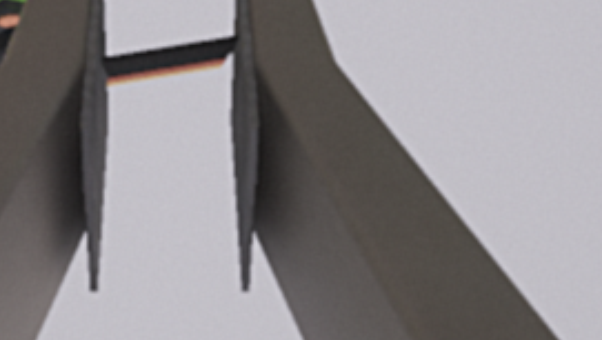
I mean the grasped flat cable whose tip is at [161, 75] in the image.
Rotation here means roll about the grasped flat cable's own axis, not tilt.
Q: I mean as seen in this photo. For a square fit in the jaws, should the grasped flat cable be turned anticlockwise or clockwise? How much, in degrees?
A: clockwise, 10°
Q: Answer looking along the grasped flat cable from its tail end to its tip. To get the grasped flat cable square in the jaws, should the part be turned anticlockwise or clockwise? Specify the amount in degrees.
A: clockwise, 10°
